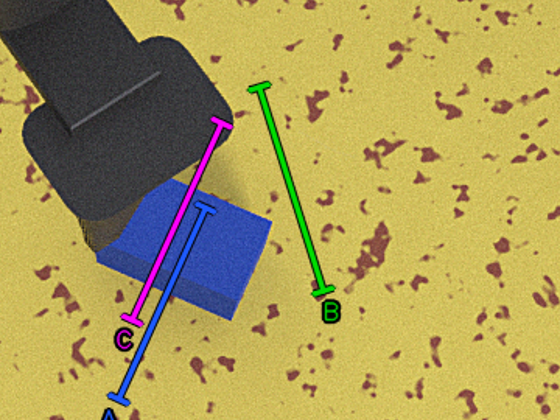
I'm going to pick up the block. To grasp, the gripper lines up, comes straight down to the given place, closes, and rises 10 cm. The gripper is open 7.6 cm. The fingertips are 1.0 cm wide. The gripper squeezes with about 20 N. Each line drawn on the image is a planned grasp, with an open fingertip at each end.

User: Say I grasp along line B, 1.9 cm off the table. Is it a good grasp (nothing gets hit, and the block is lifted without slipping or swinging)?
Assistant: No
